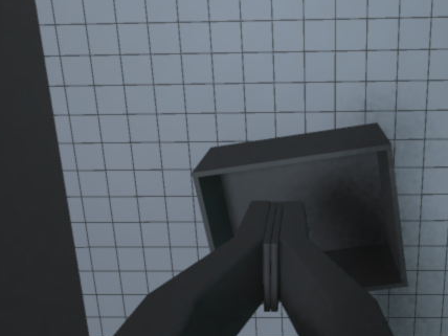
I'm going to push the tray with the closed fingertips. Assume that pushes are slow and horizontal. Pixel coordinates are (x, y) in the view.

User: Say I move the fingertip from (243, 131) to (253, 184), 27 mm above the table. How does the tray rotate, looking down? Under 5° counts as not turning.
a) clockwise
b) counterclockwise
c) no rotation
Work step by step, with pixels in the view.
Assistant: In the view, it goes mostly down.
The center of mass is at (303, 208).
The push's line passes left of the center of mass.
Pushing down, left of the center of mass, turns it counterclockwise.
Answer: b
